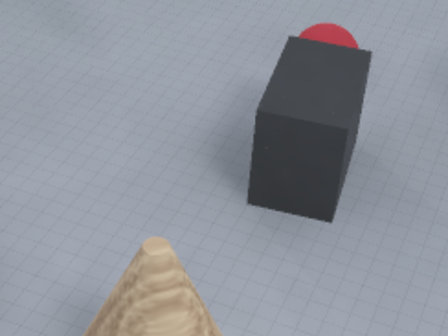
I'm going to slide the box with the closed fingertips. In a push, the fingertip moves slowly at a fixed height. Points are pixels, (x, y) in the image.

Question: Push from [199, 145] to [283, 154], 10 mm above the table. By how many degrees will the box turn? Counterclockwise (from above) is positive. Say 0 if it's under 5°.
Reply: 0
